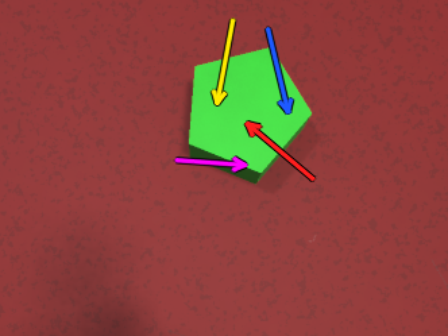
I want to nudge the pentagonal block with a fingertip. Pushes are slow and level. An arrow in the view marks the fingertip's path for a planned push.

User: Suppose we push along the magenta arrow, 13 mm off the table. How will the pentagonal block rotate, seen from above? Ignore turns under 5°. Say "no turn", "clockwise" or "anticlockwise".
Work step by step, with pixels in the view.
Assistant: The push goes from (176, 160) to (245, 165).
In the view, it goes mostly right.
The center of mass is at (243, 117).
The push's line passes below the center of mass.
Pushing right, below the center of mass, turns it counterclockwise.
Answer: anticlockwise
